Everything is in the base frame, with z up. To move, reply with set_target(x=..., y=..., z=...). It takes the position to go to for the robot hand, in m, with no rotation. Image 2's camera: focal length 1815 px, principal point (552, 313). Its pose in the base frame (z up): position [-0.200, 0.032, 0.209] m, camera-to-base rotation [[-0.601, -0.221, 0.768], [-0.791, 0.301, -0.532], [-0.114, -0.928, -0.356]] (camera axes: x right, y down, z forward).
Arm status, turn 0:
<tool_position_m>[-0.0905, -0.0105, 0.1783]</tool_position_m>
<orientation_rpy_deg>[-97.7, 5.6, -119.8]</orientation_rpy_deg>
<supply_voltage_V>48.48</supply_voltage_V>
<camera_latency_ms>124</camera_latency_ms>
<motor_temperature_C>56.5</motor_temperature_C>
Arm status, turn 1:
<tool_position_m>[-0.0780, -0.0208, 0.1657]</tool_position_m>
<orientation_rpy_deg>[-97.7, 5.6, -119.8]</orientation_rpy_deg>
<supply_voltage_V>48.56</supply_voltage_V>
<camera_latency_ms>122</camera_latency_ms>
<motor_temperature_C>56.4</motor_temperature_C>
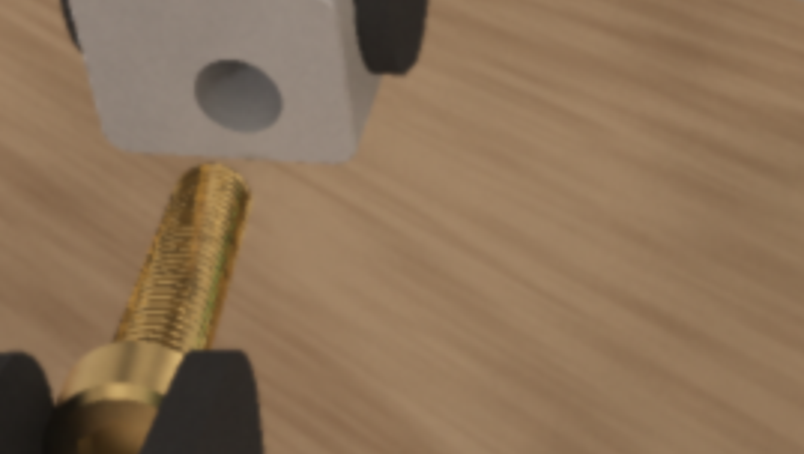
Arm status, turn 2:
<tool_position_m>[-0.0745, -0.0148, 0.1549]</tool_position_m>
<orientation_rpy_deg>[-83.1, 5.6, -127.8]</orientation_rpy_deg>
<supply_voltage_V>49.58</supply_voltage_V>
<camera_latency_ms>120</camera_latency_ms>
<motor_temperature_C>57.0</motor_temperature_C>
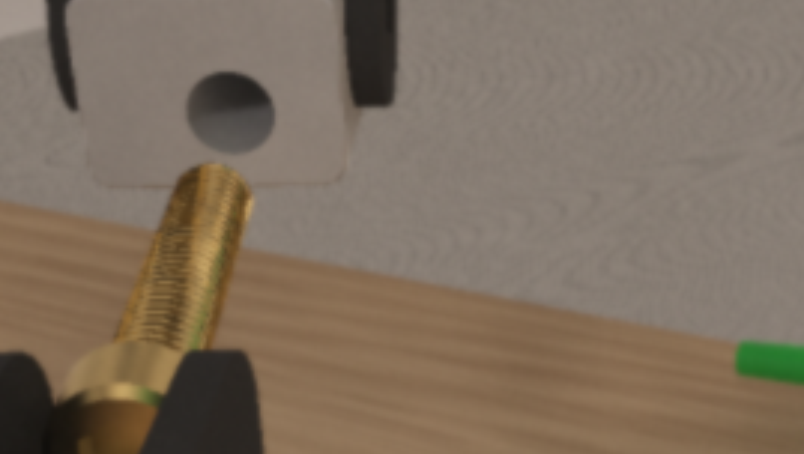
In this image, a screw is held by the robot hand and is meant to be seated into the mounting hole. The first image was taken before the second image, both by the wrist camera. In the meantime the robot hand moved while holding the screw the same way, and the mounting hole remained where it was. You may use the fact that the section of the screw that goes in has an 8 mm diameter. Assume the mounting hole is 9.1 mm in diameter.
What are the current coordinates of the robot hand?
[-0.0745, -0.0148, 0.1549]

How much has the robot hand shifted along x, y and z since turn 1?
[0.0035, 0.0060, -0.0108]
